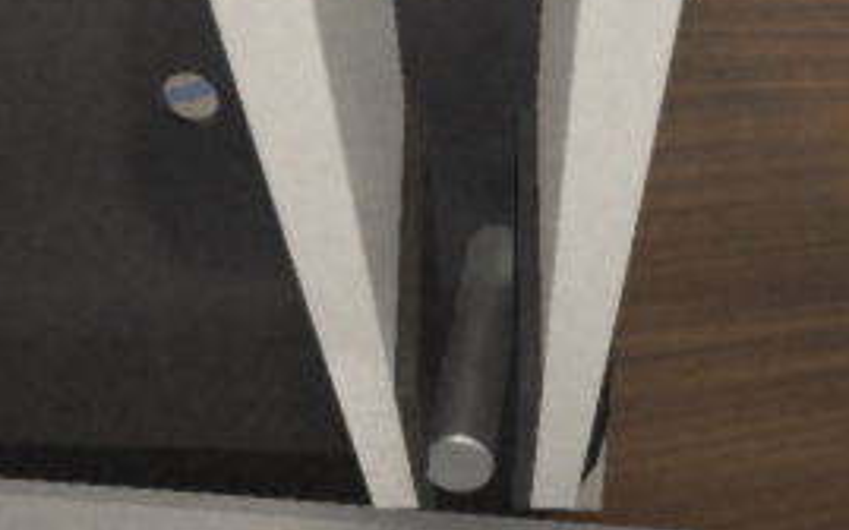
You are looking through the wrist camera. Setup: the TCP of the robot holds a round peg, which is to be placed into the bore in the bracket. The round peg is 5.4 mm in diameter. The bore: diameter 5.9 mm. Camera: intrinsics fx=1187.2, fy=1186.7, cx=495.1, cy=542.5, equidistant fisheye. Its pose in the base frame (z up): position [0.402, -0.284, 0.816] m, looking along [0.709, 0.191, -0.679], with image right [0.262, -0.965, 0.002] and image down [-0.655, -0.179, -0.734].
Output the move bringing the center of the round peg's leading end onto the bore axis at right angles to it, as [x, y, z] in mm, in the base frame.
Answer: [-7.9, 29.2, 13.7]

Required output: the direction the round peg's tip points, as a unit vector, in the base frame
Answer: [0.98, 0.17, 0.02]

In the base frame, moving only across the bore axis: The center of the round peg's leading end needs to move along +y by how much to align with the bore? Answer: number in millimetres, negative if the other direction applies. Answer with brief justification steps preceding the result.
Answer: Move right ≈ -32.9 mm, along [0.25, -0.92, -0.29]
Move farther from the camera ≈ -4.2 mm, along [-0.08, 0.28, -0.96]
y: -32.9 × -0.92 + -4.2 × 0.28 = 29.1 mm
Final answer: 29.1

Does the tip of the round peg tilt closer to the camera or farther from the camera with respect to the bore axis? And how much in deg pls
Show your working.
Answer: Tip at [497, 248]
30 mm back along its center line: [461, 442]
If it were straight, that would be at [498, 437]
The difference has a component of 14.9 px farther from the camera
At about 10.58 px/mm, that's 14.9 / 10.58 = 1.4 mm
Its tail end leans asin(1.4 / 30) = 3° that way, so its tip points closer to the camera
Final answer: closer, 3°

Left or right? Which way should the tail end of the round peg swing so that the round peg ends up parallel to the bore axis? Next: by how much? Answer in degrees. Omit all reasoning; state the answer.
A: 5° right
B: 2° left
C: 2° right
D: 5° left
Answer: A

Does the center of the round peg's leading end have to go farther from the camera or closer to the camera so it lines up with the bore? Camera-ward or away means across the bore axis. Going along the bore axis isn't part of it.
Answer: closer

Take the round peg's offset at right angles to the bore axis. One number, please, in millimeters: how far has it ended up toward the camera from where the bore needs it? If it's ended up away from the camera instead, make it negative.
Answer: -4.2 mm

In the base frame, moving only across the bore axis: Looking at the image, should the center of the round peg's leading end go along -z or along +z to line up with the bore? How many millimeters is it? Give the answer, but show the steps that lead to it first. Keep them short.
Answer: Move right ≈ -32.9 mm, along [0.25, -0.92, -0.29]
Move farther from the camera ≈ -4.2 mm, along [-0.08, 0.28, -0.96]
z: -32.9 × -0.29 + -4.2 × -0.96 = 13.6 mm
Final answer: +z, 13.6 mm

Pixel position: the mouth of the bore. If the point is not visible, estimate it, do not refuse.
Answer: [188, 101]

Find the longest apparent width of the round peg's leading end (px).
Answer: 56 px

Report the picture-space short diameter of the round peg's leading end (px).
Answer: 48 px

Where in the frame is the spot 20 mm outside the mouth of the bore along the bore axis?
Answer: [136, 189]

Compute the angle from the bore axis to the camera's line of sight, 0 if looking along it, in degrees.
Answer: 25°

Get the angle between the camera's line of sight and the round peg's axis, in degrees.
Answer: 30°

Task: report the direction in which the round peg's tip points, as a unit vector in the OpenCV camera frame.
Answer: [0.09, -0.69, 0.72]

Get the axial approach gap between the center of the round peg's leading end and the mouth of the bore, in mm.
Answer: 6.9 mm

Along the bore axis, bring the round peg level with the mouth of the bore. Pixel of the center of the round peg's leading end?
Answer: [497, 216]

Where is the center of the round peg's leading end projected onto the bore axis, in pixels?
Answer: [171, 128]
